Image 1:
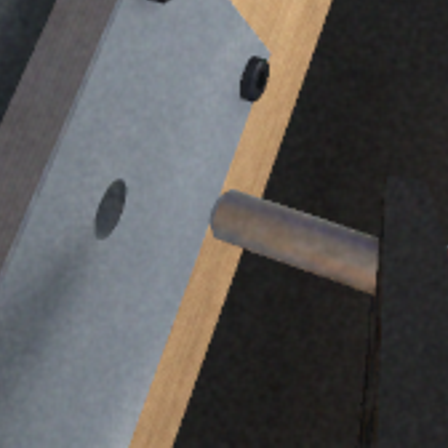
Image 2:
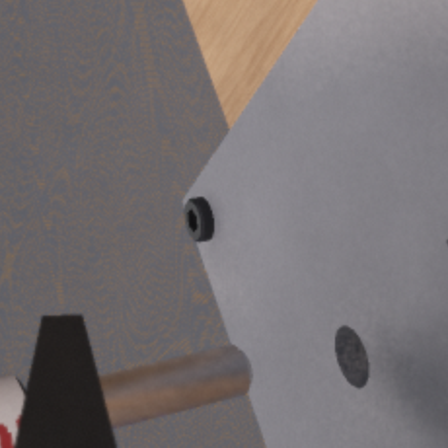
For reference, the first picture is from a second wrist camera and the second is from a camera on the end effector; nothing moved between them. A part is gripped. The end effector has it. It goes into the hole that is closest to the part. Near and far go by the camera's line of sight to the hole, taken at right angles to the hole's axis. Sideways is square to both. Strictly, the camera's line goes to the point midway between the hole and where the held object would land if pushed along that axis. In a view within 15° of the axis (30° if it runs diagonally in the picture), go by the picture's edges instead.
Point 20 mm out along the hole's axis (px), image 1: (279, 263)
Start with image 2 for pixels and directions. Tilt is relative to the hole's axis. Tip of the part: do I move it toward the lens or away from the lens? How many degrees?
Toward the lens, 2°
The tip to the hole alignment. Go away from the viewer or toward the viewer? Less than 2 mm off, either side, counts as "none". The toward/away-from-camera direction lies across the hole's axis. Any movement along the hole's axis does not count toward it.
Toward
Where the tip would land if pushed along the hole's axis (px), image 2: (332, 348)
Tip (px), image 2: (244, 368)
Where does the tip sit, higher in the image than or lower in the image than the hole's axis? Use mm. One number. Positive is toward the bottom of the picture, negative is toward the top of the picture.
-1.2
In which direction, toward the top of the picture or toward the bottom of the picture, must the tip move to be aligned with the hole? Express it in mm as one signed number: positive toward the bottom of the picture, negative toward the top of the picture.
1.2
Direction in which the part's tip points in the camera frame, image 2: [0.93, -0.10, 0.34]
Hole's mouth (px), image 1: (110, 209)
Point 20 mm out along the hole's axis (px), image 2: (183, 393)
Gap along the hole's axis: 11.0 mm
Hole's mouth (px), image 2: (351, 356)
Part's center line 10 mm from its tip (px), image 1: (300, 240)
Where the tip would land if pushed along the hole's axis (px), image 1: (128, 183)
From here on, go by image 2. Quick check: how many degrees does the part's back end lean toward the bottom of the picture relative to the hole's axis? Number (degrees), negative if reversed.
1
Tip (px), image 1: (217, 211)
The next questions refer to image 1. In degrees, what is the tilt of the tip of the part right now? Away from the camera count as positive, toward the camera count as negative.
+2°
